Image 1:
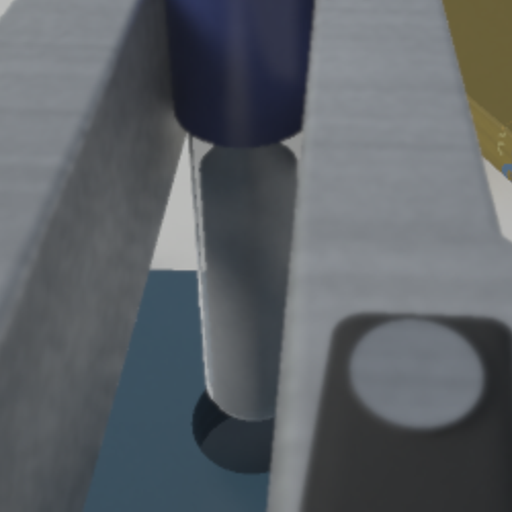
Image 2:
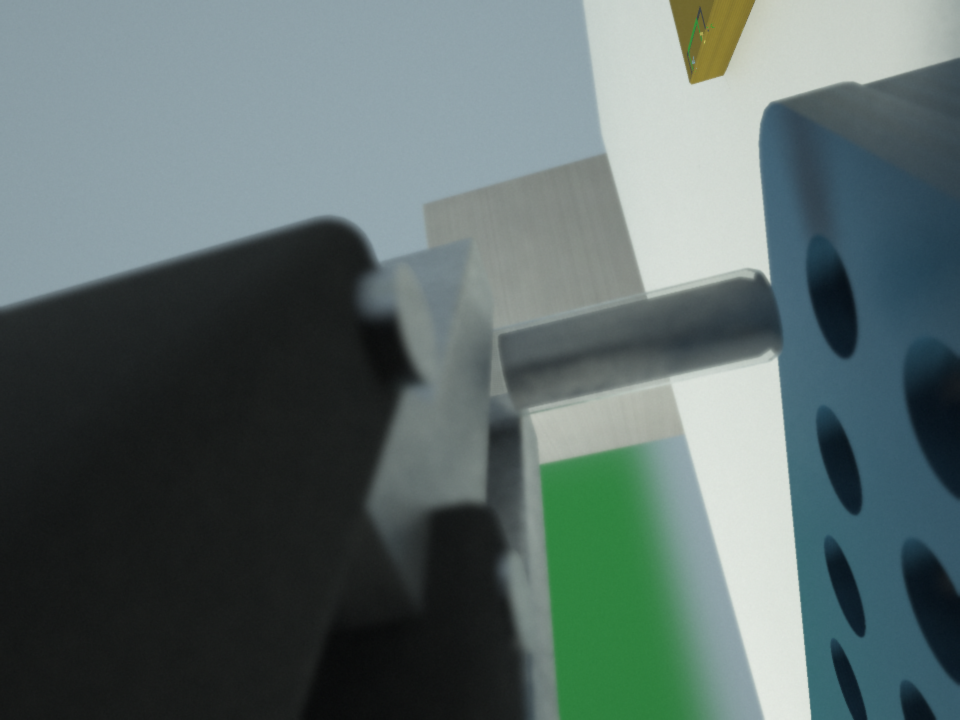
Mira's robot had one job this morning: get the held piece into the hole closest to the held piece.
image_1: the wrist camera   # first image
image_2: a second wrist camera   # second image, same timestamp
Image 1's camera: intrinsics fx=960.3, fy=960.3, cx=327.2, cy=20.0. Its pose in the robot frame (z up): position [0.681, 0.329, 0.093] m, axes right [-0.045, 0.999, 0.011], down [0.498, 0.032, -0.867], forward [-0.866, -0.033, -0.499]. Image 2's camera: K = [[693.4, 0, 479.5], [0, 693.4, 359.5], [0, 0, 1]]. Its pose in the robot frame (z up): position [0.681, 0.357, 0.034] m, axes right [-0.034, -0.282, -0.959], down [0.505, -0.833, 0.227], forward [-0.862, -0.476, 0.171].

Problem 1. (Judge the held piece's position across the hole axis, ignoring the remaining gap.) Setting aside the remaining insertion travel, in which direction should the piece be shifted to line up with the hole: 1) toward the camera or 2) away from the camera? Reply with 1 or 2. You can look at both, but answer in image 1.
2
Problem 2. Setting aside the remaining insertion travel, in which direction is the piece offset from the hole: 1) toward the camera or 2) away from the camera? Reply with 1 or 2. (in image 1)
1
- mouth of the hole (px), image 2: (830, 297)
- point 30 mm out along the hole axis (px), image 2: (531, 366)
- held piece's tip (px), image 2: (767, 312)
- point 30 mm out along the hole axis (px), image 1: (245, 181)
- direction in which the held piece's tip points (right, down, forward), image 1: [-0.01, 0.87, 0.50]
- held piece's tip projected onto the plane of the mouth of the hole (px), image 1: (257, 424)
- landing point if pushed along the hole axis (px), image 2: (833, 297)
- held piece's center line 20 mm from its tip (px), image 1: (250, 223)
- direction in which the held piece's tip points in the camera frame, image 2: [0.96, -0.23, -0.17]
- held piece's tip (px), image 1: (256, 382)
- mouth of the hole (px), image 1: (255, 417)
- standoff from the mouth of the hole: 6.2 mm
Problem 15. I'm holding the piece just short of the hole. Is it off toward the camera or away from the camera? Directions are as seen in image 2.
It's off toward the camera.
